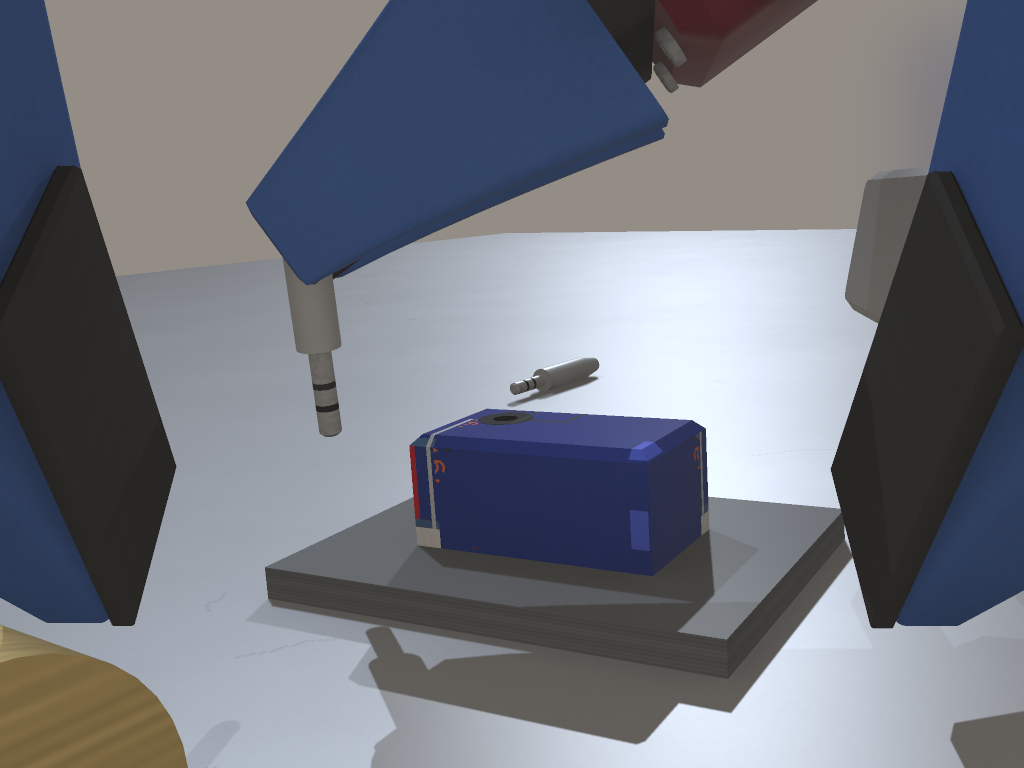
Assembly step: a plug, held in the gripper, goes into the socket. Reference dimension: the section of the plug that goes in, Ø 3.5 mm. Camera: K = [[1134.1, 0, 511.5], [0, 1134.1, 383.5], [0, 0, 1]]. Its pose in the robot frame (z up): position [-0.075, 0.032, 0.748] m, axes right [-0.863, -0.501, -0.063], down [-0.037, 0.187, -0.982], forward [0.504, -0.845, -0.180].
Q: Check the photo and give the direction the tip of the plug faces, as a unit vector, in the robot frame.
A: [0.05, -0.13, -0.99]

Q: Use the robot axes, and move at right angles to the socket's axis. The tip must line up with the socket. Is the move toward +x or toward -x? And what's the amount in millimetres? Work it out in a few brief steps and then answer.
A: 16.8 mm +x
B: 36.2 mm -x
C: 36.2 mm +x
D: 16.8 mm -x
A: Move to the right ≈ 27.9 mm, along [-0.81, -0.58, 0.00]
Move further from the camera ≈ 10.0 mm, along [0.58, -0.81, 0.00]
x: 27.9 × -0.81 + 10.0 × 0.58 = -16.8 mm
Final answer: D

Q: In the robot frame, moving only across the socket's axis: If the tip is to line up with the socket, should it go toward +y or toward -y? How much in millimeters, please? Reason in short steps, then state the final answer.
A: Move to the right ≈ 27.9 mm, along [-0.81, -0.58, 0.00]
Move further from the camera ≈ 10.0 mm, along [0.58, -0.81, 0.00]
y: 27.9 × -0.58 + 10.0 × -0.81 = -24.3 mm
Final answer: -y, 24.3 mm

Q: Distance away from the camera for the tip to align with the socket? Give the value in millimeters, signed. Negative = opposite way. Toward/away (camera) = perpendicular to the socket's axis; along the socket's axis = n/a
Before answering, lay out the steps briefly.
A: Tip at (331, 434), socket at (505, 418)
Gap along the axis ≈ 2.0 mm
Pushed straight in, it lands at (332, 446)
Its miss has a component of 13.6 px nearer to the camera
Scale that way ≈ 1.35 px/mm
Offset = 13.6 / 1.35 = 10.1 mm
Final answer: 10.1

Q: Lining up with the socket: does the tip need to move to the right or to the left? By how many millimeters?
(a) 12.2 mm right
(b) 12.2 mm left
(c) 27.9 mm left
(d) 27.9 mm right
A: d

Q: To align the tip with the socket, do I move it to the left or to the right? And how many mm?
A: Right, 27.9 mm

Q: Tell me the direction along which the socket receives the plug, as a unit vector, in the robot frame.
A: [0.00, 0.00, -1.00]

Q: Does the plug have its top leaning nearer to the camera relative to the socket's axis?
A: Yes

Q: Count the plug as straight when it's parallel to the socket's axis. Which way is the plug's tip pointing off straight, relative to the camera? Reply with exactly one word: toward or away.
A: away
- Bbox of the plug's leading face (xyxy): [323, 431, 339, 437]
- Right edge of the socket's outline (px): (517, 417)
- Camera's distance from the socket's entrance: 18.8 cm
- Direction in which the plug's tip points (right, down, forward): [0.08, 0.95, 0.31]
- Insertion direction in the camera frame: [0.06, 0.98, 0.18]
